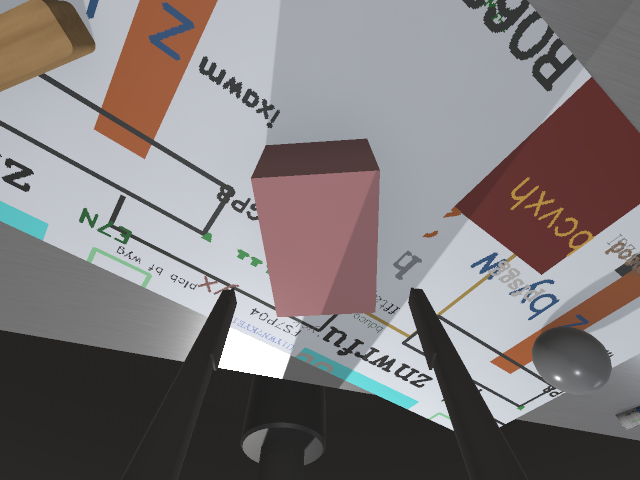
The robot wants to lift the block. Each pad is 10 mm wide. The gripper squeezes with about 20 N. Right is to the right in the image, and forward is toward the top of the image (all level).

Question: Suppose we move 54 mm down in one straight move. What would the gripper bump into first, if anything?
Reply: Nothing

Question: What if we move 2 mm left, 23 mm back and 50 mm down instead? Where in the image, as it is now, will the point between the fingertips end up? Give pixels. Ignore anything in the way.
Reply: (319, 268)

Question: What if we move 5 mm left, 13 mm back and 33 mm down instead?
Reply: (312, 272)

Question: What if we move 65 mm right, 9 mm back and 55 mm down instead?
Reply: (425, 246)

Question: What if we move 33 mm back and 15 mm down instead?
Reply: (321, 322)
